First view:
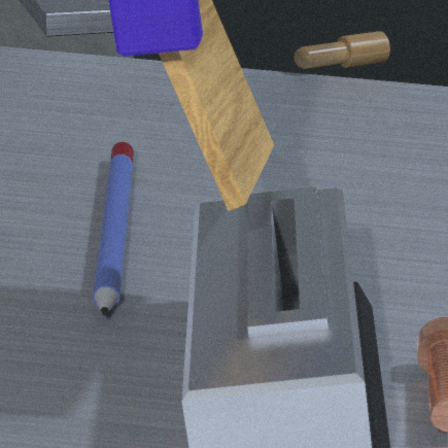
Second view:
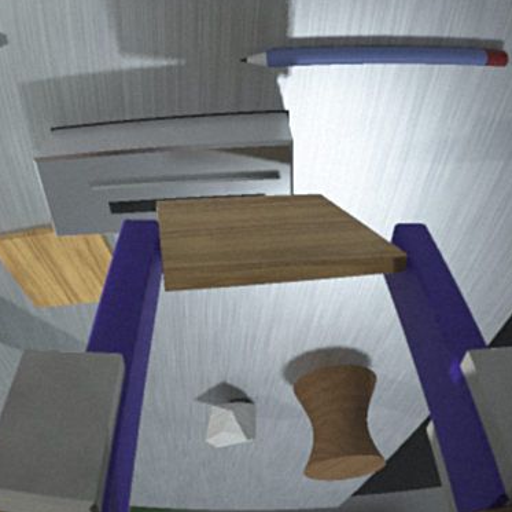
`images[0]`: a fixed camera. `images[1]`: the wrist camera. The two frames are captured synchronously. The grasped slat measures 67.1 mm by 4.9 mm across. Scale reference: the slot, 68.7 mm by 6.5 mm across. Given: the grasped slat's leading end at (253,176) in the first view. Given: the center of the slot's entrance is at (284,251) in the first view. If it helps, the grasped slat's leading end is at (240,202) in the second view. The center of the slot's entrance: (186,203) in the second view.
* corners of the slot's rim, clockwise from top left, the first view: (271,200), (294,198), (299,309), (273,312)
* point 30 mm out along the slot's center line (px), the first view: (271,146)
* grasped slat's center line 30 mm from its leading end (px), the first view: (209,75)
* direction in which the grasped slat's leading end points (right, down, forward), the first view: [0.40, 0.89, 0.23]
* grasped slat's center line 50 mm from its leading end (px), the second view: (271,242)
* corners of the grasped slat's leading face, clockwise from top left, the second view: (156,200), (320,193), (319,204), (156,213)
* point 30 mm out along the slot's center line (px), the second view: (180,245)
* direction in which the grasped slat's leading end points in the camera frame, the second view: [-0.15, -0.32, 0.94]
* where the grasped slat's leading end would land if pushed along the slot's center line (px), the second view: (240,187)
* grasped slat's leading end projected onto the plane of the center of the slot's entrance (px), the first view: (258,217)

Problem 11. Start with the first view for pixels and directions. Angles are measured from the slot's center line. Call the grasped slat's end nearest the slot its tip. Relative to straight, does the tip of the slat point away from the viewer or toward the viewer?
toward

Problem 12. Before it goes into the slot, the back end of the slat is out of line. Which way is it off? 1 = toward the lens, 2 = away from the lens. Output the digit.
2

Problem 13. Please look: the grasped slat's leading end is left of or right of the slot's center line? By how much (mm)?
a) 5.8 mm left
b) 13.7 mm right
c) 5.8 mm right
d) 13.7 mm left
a

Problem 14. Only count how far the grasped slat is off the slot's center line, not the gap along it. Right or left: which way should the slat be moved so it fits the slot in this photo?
right

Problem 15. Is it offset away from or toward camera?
Away

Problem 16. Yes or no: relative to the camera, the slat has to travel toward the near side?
Yes

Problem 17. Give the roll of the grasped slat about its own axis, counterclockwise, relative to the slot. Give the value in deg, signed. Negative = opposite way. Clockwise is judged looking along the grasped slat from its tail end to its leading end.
-4

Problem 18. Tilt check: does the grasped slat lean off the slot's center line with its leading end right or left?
right

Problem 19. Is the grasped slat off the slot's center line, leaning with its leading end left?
no

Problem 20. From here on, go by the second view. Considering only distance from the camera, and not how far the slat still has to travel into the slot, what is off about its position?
It is too close to the camera

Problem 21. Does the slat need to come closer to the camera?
No.
